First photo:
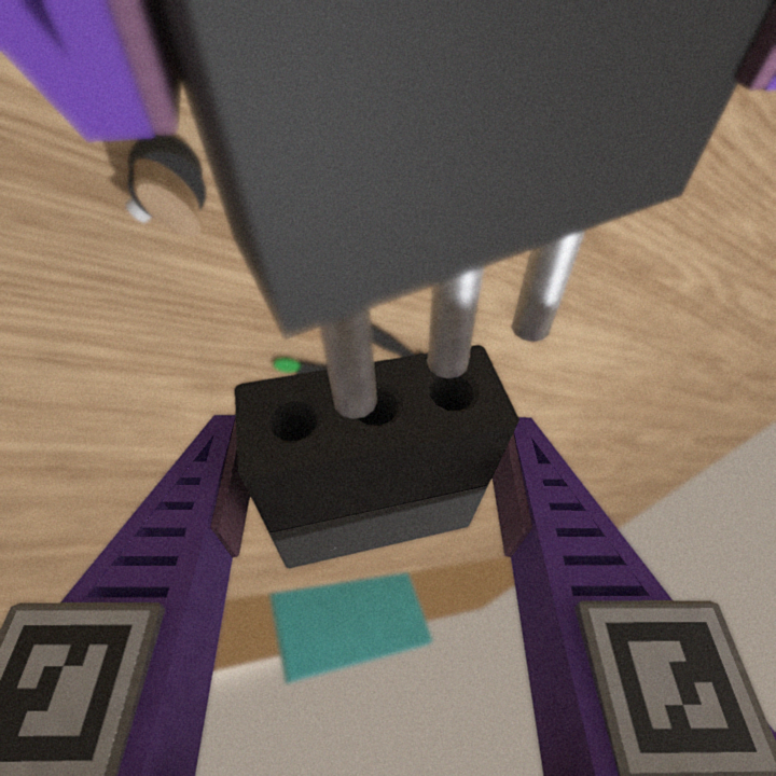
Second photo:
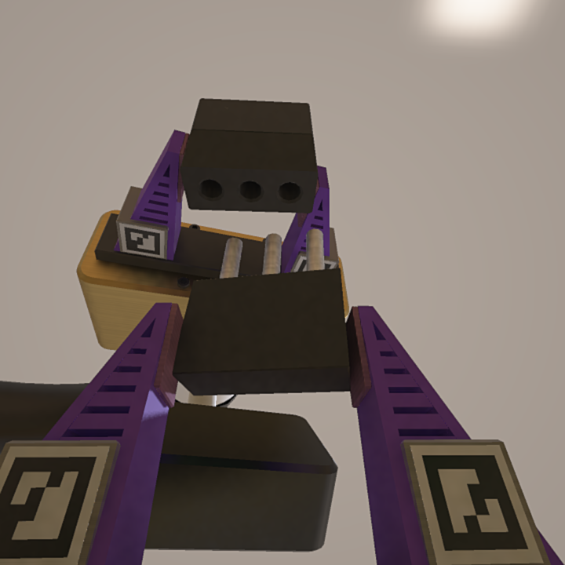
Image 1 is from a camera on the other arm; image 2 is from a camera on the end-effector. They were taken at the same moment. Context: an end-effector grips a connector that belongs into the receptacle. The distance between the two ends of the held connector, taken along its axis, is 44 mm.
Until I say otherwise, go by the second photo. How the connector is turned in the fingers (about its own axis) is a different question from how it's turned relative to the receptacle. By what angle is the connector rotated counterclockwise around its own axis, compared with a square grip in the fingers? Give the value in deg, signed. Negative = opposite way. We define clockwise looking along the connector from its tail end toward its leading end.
13
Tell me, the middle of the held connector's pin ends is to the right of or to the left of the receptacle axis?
right
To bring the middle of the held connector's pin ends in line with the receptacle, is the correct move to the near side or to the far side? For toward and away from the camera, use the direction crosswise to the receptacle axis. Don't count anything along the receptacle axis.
near side
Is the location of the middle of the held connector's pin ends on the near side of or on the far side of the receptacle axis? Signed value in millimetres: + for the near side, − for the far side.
-5.6
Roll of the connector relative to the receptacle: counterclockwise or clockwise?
counterclockwise
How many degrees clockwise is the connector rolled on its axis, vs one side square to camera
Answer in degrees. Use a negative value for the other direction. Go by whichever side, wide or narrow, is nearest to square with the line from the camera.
-15
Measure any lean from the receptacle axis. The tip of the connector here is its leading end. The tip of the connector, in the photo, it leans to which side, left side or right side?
right
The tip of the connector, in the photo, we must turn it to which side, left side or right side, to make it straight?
left
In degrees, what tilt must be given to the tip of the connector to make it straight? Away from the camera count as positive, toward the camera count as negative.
-2°
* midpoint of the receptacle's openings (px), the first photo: (375, 403)
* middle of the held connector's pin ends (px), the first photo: (447, 362)
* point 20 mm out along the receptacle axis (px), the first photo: (376, 301)
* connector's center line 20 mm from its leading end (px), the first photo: (465, 206)
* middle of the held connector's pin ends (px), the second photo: (273, 239)
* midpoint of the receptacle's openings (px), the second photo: (250, 191)
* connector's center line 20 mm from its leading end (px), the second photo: (269, 293)
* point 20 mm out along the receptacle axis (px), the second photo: (247, 239)
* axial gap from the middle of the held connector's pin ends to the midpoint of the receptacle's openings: 14.2 mm
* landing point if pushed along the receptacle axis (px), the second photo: (274, 207)
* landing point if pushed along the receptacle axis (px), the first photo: (434, 426)
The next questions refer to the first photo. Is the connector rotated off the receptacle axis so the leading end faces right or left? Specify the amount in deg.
right, 3 degrees
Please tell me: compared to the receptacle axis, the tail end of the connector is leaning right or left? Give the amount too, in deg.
left, 3 degrees
